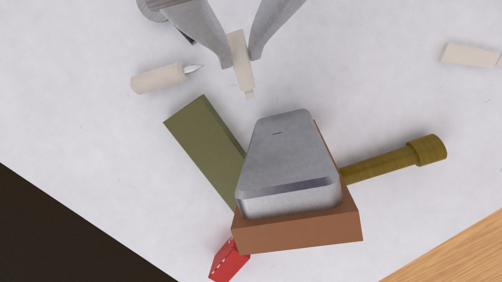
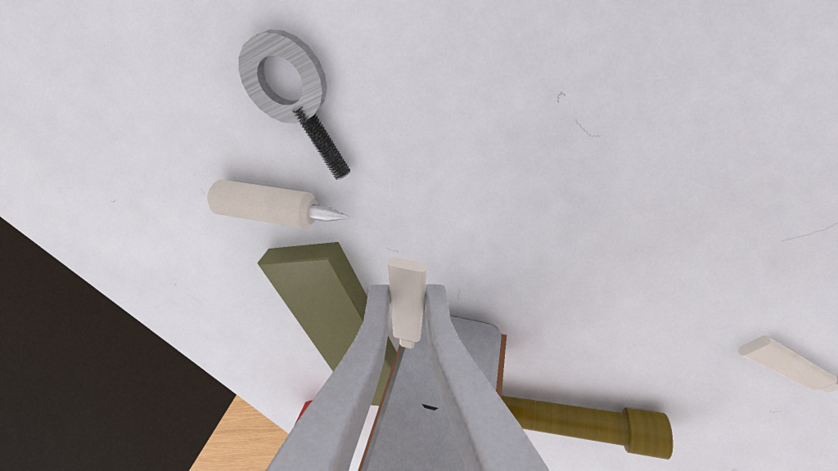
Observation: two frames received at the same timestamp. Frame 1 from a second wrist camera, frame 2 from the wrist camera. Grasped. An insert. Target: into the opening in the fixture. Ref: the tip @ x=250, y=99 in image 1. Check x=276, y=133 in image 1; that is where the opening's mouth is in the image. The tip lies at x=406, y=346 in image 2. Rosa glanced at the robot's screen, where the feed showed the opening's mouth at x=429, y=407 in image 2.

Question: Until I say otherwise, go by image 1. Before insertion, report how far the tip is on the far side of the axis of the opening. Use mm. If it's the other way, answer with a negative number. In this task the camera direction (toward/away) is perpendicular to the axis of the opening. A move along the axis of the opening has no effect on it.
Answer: 9
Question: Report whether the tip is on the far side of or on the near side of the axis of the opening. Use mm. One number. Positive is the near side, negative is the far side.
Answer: -9
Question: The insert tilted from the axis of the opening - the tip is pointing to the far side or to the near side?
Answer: Near side
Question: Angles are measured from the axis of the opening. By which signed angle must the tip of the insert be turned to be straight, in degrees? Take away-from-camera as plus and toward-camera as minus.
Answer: +3°
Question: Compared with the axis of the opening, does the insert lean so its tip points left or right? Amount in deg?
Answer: Left, 1°
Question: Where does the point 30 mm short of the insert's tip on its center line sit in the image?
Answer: x=235, y=41
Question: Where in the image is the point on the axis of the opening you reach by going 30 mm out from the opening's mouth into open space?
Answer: x=262, y=77
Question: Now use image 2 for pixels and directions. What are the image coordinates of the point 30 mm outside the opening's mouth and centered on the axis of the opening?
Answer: x=432, y=354
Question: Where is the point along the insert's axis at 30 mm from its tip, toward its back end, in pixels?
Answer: x=407, y=276
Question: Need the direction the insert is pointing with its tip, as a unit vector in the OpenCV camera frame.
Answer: [-0.02, 0.80, 0.60]
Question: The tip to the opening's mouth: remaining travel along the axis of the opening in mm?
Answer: 20 mm
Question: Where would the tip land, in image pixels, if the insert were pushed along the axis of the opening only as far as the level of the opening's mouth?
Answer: x=407, y=380
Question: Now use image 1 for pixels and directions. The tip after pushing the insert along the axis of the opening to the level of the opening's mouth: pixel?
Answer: x=260, y=132
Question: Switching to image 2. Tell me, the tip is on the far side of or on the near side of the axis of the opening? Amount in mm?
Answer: Far side, 9 mm
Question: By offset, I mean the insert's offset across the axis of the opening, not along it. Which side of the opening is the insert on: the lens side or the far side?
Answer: the far side
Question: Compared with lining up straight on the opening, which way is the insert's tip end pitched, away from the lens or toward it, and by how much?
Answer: Toward the lens, 3°
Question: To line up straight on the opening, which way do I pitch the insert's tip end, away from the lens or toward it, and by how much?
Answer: Away from the lens, 3°
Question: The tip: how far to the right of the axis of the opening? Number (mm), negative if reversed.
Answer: -8
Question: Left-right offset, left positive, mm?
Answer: 8 mm
